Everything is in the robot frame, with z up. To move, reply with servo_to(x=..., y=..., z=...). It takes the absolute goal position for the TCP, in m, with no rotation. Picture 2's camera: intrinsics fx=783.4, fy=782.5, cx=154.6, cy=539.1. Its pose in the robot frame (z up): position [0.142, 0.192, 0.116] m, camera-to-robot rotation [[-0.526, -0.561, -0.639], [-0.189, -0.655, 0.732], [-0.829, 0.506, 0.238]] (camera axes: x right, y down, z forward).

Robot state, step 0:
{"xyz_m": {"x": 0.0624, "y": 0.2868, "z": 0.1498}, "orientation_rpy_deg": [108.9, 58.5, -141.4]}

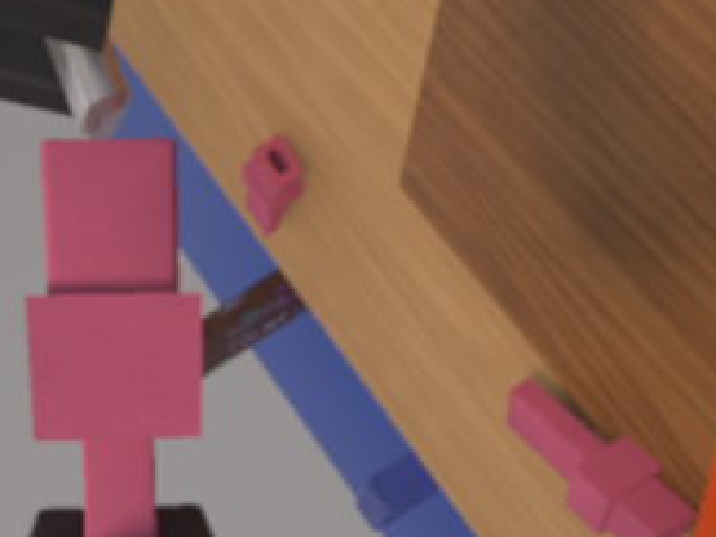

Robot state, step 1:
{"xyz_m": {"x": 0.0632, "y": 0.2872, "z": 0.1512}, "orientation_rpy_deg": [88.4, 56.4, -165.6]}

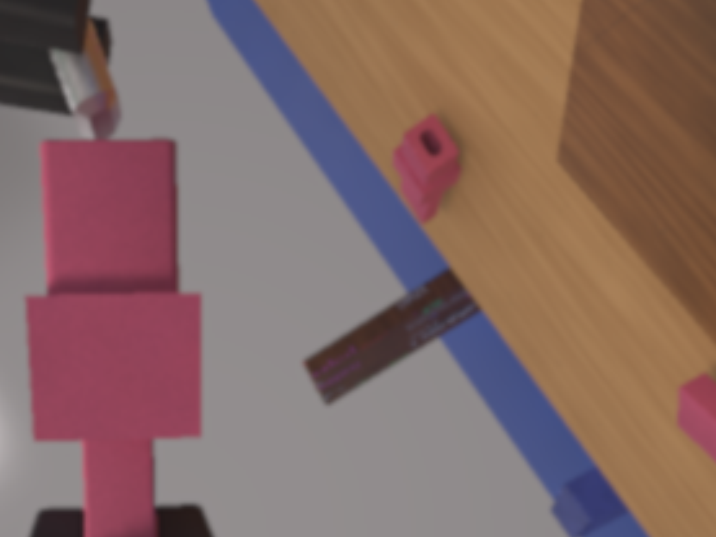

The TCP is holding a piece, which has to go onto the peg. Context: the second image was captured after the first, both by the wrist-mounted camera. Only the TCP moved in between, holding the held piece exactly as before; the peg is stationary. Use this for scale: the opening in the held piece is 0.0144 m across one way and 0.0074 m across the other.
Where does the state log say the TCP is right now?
{"x": 0.0632, "y": 0.2872, "z": 0.1512}
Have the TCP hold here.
servo_to(x=0.0632, y=0.2872, z=0.1512)
